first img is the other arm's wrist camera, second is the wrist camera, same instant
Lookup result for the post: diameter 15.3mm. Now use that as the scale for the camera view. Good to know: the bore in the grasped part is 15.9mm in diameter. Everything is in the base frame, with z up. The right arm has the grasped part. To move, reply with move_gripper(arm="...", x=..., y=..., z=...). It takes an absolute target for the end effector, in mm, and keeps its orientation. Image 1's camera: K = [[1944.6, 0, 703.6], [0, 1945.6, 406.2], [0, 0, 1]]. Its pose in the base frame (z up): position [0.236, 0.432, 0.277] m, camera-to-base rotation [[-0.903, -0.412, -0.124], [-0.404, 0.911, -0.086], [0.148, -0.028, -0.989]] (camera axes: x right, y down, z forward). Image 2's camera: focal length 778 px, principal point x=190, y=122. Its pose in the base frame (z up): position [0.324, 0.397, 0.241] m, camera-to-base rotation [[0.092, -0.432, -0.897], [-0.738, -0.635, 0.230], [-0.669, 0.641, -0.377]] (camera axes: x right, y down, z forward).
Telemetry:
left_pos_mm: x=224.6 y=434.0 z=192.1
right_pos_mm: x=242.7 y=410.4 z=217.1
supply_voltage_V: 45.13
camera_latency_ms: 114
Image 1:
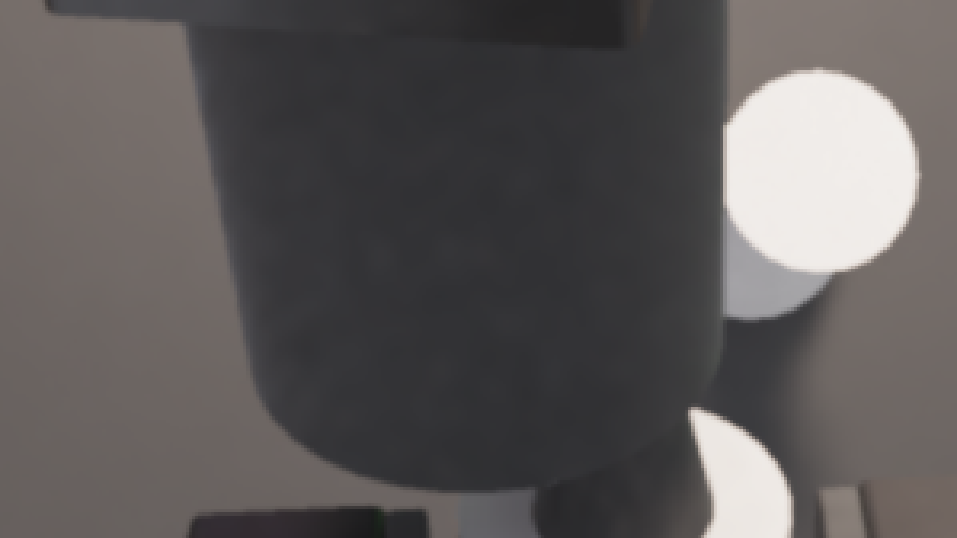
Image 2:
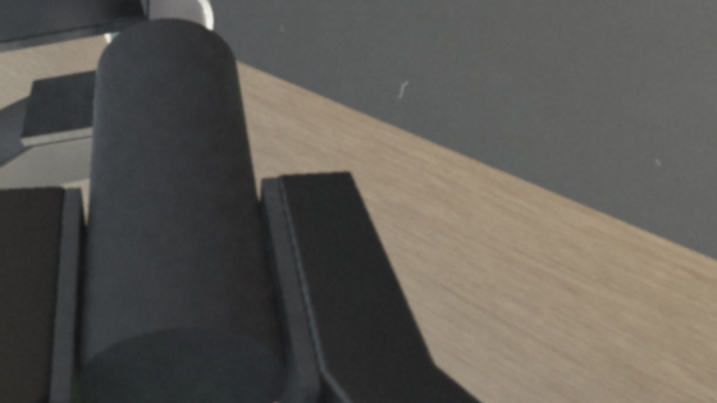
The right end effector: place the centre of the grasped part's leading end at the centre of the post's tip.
move_gripper(arm="right", x=237.6, y=409.5, z=218.3)
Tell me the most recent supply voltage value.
45.13 V
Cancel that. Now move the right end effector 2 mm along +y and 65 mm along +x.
move_gripper(arm="right", x=307.7, y=412.4, z=217.1)
